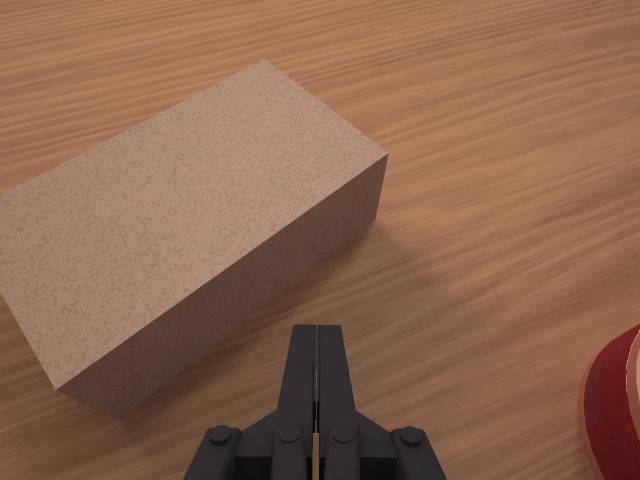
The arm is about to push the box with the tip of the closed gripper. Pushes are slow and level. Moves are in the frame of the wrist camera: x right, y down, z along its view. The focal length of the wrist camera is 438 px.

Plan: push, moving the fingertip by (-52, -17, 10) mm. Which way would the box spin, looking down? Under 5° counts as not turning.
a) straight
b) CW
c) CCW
b

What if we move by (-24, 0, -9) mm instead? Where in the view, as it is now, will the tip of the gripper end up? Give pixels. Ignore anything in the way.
(237, 344)

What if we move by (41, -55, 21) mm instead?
(425, 180)

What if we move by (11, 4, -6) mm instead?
(351, 356)

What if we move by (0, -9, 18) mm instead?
(317, 302)
